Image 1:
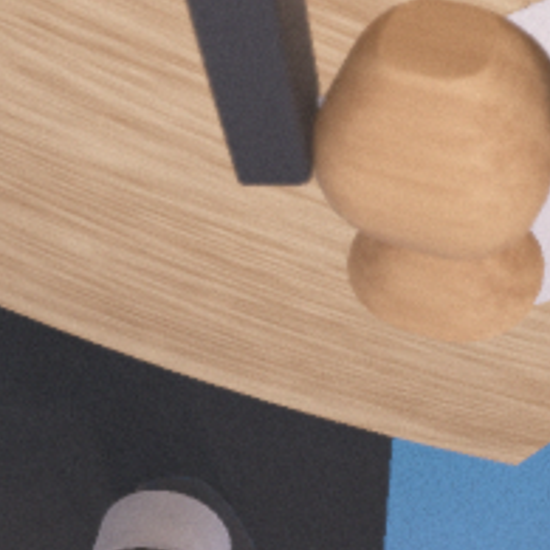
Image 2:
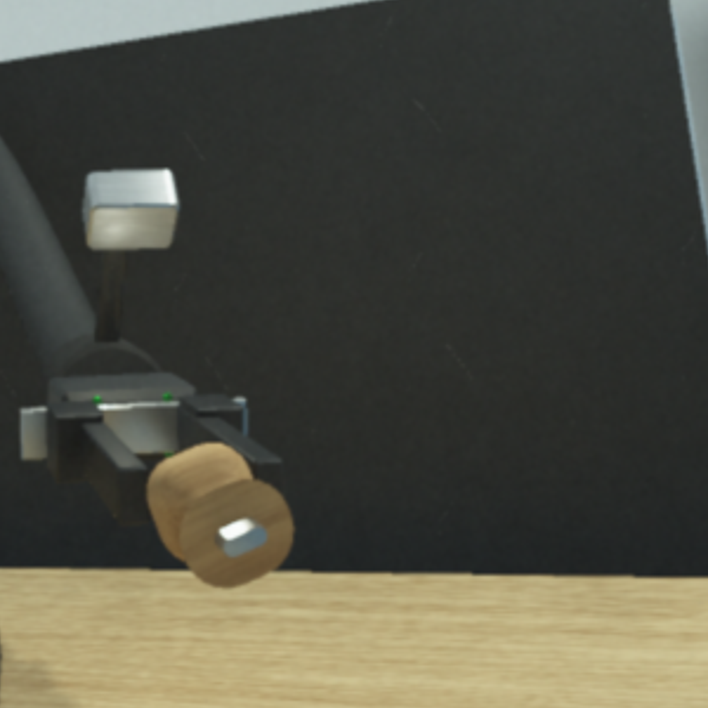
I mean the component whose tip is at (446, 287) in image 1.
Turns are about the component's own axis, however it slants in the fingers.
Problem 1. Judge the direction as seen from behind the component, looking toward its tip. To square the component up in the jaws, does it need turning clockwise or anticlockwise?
anticlockwise
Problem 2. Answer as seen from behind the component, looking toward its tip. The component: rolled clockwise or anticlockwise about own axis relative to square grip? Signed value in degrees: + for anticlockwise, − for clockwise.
-20
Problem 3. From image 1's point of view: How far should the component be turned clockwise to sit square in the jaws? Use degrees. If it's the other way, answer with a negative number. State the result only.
-20
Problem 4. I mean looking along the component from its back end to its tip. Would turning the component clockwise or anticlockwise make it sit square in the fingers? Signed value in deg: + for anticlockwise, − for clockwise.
20
